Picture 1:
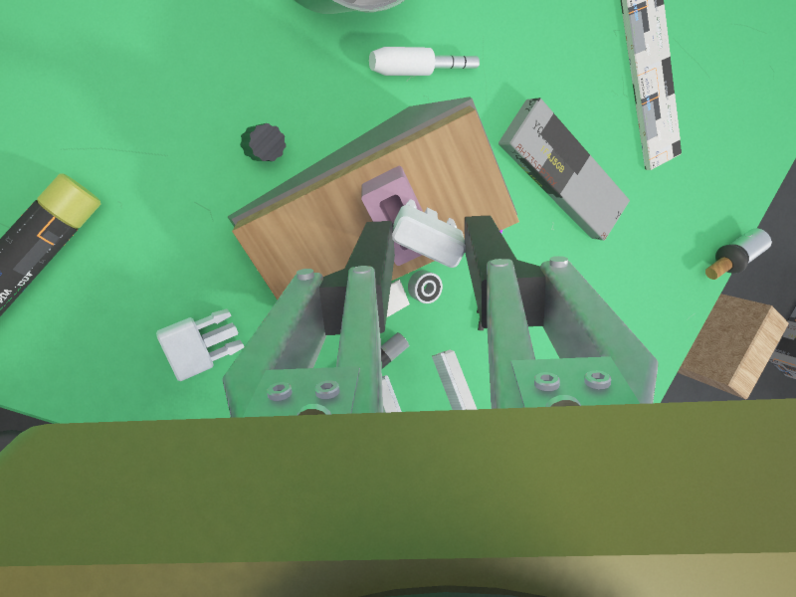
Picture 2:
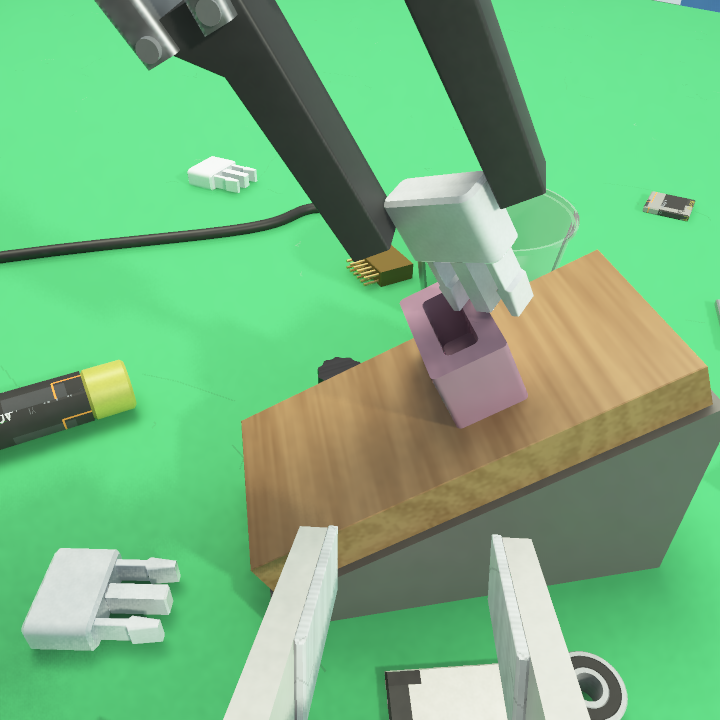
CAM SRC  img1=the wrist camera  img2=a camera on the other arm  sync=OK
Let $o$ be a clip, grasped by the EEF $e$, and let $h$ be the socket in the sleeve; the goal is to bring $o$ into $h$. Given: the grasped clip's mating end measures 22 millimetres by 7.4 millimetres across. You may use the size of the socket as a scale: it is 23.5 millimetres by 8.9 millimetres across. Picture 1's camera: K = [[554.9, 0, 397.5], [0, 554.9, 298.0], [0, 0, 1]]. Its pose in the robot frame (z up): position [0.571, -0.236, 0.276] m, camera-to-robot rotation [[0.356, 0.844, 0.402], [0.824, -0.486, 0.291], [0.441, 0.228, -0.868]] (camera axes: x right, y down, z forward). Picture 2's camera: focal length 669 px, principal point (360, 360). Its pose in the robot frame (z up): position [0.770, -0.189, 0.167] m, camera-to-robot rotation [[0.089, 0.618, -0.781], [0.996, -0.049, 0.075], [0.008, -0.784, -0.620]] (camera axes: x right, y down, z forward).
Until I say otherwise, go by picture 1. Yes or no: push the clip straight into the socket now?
No. Tilt the clip's rear end 5° to the right and 4° away from the viewer, pivoting on its leading end. Roll it 39° clockwise, as seen from its rear end. Shift the clip 11.4 mm to the left. Then slide it straight in.
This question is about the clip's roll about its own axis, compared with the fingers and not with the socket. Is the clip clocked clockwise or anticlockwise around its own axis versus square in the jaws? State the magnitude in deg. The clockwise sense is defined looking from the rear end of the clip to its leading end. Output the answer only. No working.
clockwise, 29°
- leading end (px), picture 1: (427, 217)
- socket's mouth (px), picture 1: (400, 223)
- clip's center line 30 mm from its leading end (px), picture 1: (429, 239)
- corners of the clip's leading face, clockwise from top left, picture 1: (409, 198), (453, 219), (445, 235), (402, 215)
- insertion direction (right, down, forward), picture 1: [-0.06, -0.45, 0.89]
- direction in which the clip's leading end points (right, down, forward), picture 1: [0.04, -0.40, 0.92]
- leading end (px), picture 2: (492, 303)
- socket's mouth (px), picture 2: (448, 321)
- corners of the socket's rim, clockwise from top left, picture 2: (420, 303), (451, 288), (480, 341), (445, 357)
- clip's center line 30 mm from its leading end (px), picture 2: (439, 201)
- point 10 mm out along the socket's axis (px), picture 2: (434, 291)
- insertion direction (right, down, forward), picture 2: [0.41, 0.66, 0.62]
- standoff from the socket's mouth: 1.3 mm
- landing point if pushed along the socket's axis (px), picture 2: (493, 306)
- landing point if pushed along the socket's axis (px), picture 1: (427, 216)
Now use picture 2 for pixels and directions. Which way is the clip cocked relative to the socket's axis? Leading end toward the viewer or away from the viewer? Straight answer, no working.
toward
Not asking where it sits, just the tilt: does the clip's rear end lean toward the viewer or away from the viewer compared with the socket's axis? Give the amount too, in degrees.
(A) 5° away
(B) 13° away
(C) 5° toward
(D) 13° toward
A
